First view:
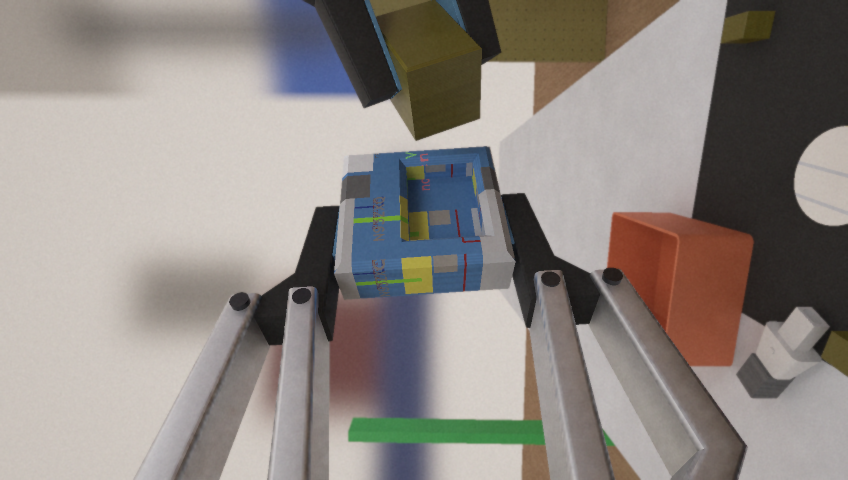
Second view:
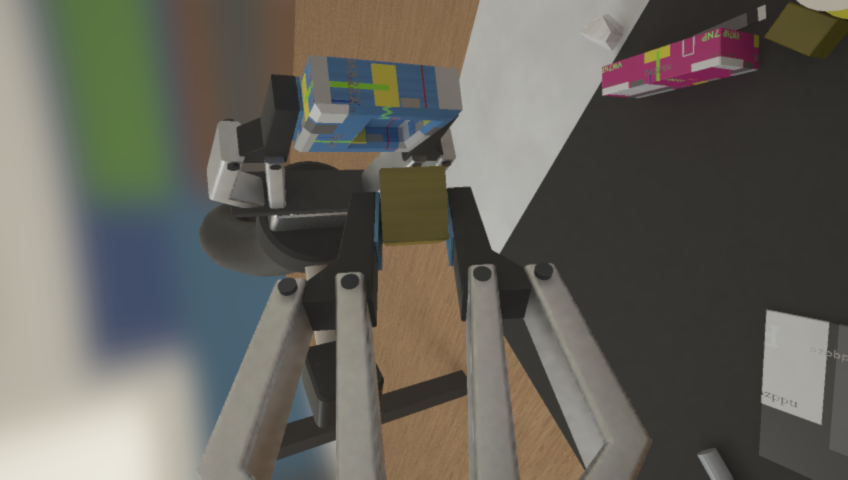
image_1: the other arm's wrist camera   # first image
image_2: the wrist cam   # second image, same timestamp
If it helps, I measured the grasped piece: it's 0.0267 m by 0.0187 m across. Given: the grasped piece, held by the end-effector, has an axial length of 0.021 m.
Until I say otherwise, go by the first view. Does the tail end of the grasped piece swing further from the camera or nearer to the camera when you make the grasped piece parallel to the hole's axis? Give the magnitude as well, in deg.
1° further
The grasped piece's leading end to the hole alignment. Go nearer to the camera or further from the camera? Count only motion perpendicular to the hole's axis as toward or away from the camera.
nearer
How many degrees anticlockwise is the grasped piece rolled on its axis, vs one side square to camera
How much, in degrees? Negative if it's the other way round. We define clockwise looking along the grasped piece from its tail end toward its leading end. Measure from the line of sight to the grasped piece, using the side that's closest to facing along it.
20
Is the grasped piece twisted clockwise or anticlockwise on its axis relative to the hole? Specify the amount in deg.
19° anticlockwise
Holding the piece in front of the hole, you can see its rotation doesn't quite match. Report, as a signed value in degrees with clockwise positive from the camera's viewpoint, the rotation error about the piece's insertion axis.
-19 degrees
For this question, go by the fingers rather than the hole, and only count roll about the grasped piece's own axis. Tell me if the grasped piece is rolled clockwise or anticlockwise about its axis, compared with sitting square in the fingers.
clockwise
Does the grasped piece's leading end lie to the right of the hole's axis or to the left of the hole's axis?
left
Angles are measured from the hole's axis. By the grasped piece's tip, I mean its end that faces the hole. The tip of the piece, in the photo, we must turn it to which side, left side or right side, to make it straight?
left
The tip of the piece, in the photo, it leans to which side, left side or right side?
right
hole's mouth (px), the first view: (443, 194)
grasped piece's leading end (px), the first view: (428, 103)
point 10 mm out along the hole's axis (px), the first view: (442, 168)
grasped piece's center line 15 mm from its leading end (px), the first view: (424, 54)
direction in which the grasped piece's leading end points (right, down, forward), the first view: [0.09, 0.58, 0.81]
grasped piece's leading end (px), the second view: (409, 175)
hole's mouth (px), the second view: (391, 135)
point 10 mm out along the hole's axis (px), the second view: (394, 163)
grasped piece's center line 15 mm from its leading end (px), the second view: (412, 223)
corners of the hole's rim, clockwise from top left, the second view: (375, 121), (436, 122), (404, 147), (352, 146)
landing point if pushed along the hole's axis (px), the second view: (403, 118)
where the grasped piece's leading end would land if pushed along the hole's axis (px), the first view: (430, 153)
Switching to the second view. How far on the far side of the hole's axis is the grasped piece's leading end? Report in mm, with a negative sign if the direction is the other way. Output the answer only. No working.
-17.5
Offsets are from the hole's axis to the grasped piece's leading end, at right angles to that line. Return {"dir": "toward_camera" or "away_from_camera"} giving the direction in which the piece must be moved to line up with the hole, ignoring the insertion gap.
{"dir": "away_from_camera"}
